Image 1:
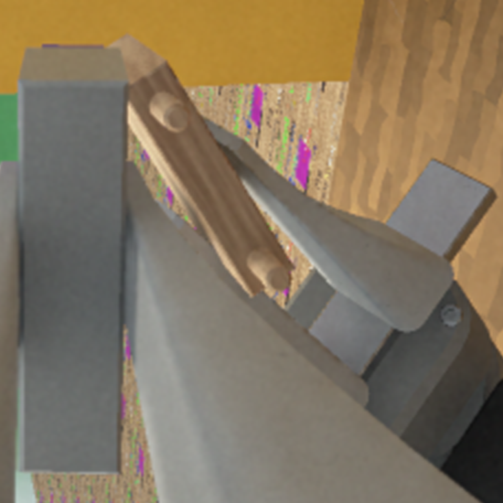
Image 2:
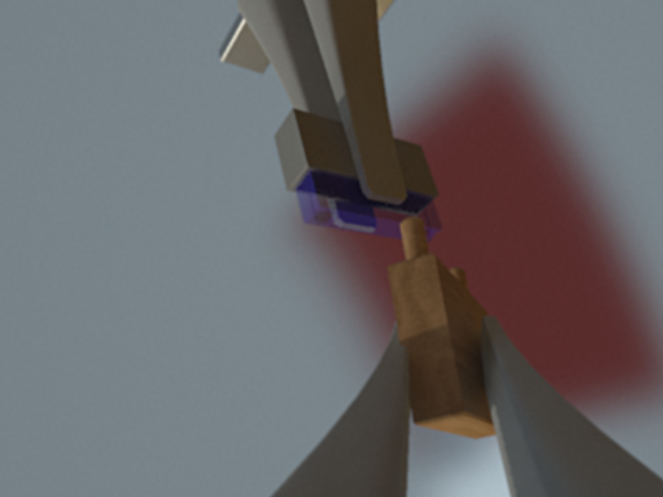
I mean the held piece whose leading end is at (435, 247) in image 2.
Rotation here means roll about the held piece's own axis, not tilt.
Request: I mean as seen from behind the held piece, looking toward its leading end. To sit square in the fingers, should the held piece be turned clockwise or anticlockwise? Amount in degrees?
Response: clockwise, 18°
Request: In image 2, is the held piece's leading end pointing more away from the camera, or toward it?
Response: away
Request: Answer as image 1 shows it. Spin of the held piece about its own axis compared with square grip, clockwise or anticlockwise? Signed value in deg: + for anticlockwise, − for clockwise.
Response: -18
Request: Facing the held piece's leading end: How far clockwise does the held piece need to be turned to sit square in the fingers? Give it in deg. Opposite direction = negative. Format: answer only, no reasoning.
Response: -18
